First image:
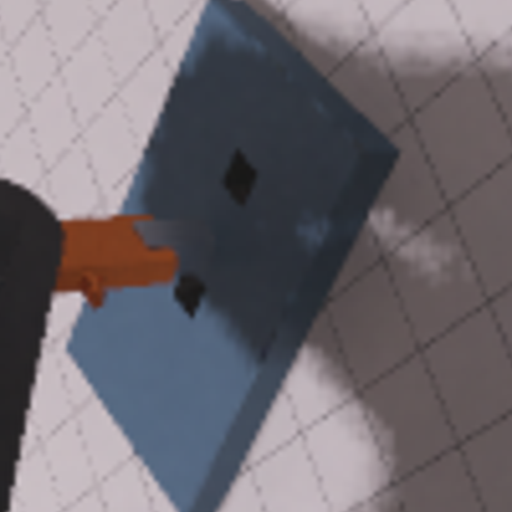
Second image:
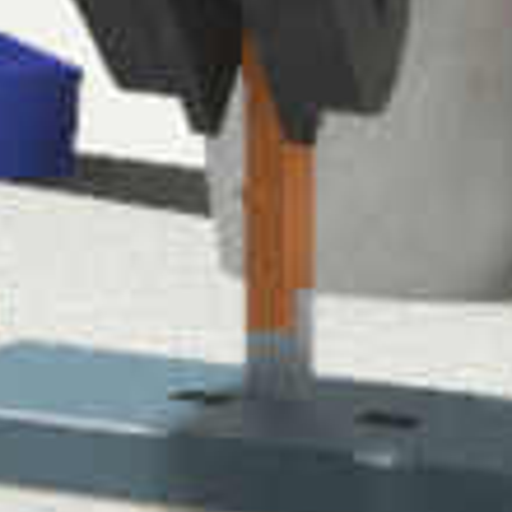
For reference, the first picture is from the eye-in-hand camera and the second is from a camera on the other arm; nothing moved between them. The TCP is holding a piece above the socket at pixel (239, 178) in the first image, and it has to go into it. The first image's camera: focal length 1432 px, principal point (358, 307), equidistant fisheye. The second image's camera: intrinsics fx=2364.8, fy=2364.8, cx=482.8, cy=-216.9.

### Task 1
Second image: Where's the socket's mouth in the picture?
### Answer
(388, 420)
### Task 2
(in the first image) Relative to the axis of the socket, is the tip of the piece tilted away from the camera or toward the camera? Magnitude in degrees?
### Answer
7 deg toward
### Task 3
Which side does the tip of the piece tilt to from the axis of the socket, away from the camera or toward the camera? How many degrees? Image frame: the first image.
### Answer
7 deg toward
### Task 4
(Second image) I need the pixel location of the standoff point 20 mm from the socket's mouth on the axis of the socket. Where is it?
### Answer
(410, 157)
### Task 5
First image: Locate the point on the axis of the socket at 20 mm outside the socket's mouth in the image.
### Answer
(77, 177)
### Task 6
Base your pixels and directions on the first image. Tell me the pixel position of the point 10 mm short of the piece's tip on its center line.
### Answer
(121, 251)
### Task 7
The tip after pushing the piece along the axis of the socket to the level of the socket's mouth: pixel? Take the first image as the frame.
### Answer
(208, 244)
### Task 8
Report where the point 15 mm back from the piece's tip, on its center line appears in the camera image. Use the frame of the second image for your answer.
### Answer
(280, 202)
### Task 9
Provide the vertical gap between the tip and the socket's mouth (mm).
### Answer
0.5
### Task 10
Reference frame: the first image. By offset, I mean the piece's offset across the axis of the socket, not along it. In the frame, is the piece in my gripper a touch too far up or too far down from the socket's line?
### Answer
down
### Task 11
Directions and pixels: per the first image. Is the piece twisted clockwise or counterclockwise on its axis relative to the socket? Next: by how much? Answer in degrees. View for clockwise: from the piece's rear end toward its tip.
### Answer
Can't tell exactly from this view: somewhere between 34 deg clockwise and 12 deg counterclockwise. A closer look or another angle would help.
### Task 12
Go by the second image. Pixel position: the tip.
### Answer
(279, 399)
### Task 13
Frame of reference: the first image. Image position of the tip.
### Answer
(204, 244)
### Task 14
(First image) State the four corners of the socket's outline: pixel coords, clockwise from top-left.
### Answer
(236, 148), (258, 173), (242, 208), (221, 183)
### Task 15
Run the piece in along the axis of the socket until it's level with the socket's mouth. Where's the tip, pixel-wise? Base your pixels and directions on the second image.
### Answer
(279, 406)
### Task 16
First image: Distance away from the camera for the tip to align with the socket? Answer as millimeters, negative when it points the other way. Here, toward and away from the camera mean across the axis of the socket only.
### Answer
-5.4
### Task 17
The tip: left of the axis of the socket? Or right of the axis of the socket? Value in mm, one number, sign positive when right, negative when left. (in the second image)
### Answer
-8.5
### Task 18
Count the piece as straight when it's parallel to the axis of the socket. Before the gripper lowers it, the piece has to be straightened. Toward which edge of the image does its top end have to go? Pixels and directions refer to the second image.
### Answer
Right
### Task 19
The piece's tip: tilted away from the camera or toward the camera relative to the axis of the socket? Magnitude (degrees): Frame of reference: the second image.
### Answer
6 deg toward
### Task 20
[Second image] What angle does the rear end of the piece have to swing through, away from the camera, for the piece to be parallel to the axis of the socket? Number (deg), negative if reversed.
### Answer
-6
